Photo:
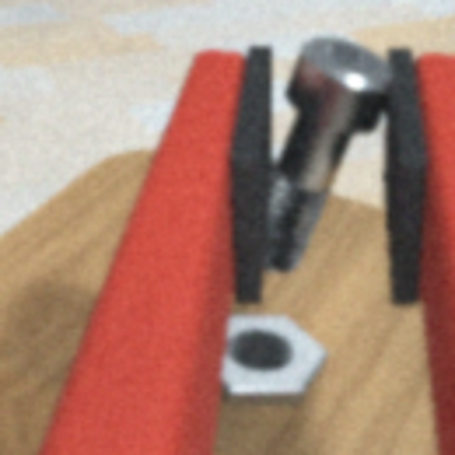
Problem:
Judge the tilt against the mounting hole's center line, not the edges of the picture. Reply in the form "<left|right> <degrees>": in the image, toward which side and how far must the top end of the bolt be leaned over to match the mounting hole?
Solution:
left 13
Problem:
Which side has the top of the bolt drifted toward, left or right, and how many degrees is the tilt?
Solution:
Right, 13°
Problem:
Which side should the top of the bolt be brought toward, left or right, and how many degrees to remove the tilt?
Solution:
Left, 13°
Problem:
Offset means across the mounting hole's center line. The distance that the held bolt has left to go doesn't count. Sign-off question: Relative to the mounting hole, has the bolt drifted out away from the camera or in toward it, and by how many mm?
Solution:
In toward the camera, 3.1 mm
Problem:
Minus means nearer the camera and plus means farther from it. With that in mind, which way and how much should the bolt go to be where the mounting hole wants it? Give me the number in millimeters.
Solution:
+3.1 mm
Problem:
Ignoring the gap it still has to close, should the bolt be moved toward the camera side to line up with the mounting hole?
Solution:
No
